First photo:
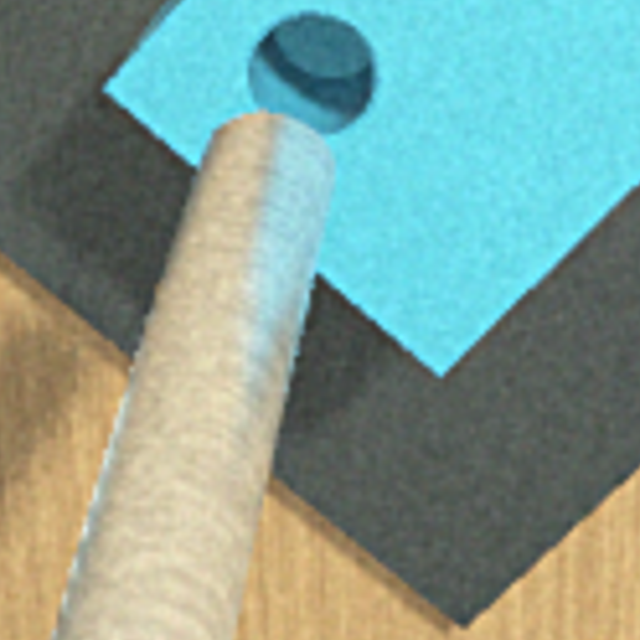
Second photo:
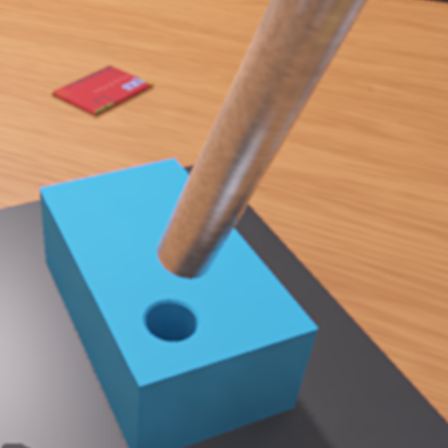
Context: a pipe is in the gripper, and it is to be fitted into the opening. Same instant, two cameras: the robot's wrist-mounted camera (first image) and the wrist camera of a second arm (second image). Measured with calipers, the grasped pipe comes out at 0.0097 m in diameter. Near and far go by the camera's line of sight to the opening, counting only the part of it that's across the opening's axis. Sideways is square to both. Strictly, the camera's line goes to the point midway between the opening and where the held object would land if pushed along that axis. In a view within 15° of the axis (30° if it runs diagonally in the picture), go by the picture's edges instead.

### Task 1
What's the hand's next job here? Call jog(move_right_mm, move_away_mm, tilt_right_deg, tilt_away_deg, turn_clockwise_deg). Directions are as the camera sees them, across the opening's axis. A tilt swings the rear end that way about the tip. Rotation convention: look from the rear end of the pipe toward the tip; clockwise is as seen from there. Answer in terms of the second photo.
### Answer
jog(-1.2, 1.8, -14, 9, 0)
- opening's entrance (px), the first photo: [310, 78]
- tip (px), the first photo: [268, 169]
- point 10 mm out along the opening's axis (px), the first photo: [298, 114]
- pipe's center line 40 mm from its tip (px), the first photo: [160, 570]
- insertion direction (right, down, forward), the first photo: [-0.02, -0.45, 0.89]
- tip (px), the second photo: [184, 255]
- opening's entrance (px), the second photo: [171, 320]
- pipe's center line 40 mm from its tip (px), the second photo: [283, 66]
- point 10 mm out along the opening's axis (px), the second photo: [174, 282]
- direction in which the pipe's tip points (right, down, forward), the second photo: [-0.22, 0.64, 0.74]
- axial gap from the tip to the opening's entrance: 18 mm
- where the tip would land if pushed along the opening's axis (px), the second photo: [177, 327]
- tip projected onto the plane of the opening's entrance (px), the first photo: [294, 99]

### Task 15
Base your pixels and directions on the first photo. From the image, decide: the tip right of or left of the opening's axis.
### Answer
left

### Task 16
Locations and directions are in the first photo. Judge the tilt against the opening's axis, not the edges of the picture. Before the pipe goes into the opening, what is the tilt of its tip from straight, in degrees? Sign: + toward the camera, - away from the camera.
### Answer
+17°

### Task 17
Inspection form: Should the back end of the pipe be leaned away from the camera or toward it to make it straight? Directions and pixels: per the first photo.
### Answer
The back end should be leaned 17° toward the camera.
